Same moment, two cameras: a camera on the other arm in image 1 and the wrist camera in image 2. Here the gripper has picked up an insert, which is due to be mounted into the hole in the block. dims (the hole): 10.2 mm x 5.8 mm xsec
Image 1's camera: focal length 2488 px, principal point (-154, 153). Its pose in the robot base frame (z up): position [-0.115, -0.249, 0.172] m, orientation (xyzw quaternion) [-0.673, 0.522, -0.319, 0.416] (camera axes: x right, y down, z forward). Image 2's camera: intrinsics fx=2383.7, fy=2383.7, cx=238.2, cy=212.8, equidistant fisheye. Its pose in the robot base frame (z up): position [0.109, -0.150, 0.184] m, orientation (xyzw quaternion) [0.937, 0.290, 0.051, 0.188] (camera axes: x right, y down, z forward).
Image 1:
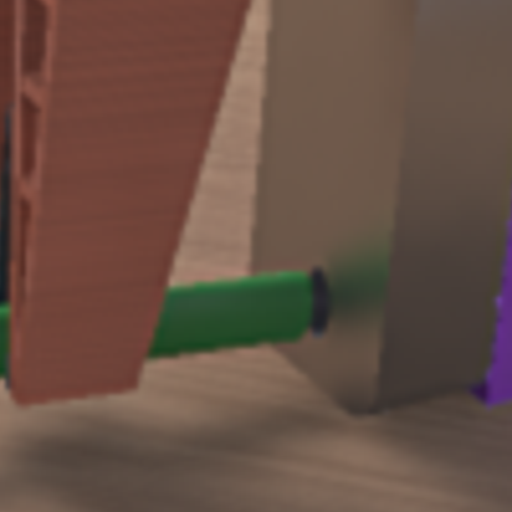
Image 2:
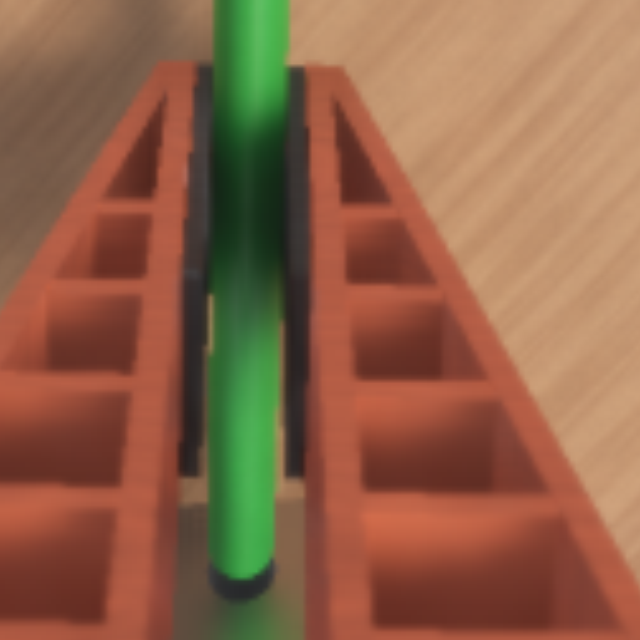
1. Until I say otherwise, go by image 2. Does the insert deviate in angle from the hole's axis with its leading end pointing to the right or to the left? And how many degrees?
5° left
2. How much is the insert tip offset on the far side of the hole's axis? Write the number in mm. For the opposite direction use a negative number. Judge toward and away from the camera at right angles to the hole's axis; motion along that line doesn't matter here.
-0.1
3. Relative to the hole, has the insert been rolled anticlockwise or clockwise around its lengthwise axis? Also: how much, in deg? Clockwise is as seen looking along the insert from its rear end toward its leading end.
0°
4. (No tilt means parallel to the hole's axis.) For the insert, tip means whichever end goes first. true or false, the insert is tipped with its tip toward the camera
false
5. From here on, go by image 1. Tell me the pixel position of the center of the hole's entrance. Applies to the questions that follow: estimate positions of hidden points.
(317, 302)
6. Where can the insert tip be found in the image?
(303, 305)
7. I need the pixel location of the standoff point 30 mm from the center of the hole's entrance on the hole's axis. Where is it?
(110, 352)
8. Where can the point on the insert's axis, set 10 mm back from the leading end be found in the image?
(233, 314)
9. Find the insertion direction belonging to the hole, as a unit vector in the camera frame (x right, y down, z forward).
[0.92, -0.18, 0.35]
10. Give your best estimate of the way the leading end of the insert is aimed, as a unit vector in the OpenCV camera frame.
[0.95, -0.09, 0.31]
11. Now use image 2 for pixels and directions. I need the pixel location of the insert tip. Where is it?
(240, 549)
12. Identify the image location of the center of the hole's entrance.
(241, 569)
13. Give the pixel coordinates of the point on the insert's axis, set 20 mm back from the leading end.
(244, 341)
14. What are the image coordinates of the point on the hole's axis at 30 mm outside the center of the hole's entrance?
(217, 241)
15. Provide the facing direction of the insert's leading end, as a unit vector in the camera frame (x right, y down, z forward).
[-0.02, 0.90, 0.44]
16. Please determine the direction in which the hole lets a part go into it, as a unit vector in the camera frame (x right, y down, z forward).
[0.06, 0.92, 0.38]
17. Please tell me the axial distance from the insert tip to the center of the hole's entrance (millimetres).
2.0
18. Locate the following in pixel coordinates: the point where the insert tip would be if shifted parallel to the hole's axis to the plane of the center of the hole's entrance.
(241, 570)
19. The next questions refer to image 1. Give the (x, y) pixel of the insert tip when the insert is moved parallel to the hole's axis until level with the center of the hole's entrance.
(317, 302)
